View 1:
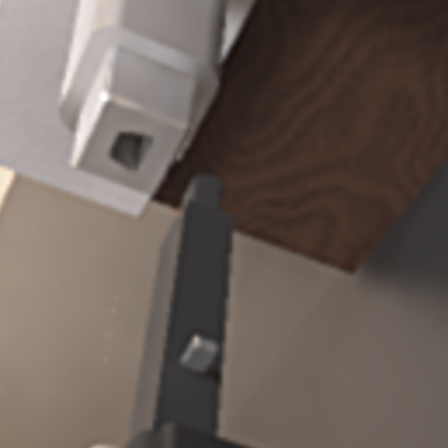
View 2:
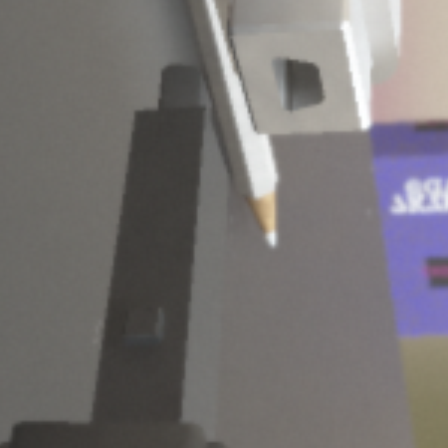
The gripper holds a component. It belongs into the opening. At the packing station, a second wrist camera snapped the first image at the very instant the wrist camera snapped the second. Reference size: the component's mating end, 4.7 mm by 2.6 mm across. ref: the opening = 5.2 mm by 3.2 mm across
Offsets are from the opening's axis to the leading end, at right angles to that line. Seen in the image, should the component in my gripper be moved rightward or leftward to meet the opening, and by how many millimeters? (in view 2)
Rightward, 8 mm
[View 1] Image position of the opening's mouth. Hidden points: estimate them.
(129, 149)
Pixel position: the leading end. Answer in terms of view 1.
(202, 186)
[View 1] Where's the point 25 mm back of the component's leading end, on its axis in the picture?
(176, 397)
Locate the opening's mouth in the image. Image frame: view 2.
(299, 84)
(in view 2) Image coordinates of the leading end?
(189, 82)
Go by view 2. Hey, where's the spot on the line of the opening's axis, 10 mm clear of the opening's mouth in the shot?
(291, 194)
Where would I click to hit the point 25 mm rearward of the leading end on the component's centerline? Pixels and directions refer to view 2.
(160, 380)
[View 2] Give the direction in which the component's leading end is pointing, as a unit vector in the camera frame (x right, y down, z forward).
[-0.02, -0.88, 0.47]
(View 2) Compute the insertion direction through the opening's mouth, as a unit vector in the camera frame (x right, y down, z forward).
[0.00, -0.88, 0.48]
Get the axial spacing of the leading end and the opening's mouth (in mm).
0 mm
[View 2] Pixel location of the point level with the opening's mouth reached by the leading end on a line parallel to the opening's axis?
(189, 80)
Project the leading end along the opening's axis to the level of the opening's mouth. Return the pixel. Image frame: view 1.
(203, 185)
